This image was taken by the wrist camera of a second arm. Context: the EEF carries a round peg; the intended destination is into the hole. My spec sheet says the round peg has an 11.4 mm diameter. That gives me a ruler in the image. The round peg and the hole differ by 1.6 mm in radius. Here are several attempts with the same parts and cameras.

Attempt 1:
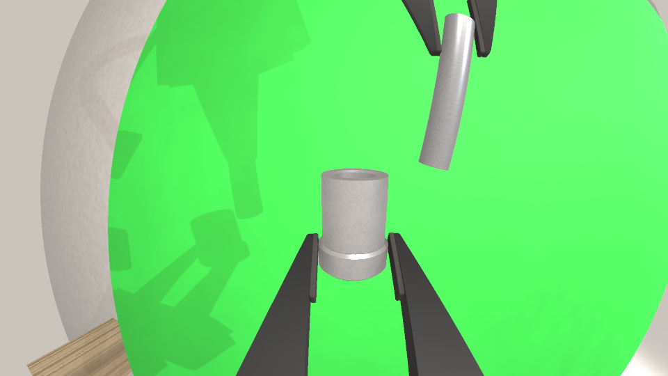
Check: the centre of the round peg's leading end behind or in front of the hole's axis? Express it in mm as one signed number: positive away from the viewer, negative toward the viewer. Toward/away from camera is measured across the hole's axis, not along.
+8
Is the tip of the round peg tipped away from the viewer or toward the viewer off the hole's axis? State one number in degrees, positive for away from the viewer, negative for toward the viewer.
+1
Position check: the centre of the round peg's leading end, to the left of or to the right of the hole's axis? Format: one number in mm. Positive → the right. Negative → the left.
+27
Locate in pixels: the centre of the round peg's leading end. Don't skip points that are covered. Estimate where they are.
(433, 165)
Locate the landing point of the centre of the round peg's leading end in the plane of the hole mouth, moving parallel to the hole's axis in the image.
(432, 174)

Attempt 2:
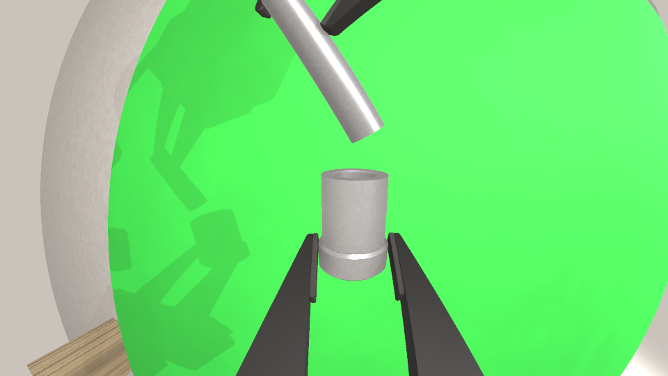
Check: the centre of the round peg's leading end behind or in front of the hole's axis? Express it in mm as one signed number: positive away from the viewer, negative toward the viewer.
-7
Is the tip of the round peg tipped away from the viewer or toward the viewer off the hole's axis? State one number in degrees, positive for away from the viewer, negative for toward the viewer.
+5
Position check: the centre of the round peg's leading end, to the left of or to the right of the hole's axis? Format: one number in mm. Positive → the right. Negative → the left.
+4
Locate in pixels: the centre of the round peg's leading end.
(367, 133)
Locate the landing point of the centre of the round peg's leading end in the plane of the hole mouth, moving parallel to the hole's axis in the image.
(367, 178)
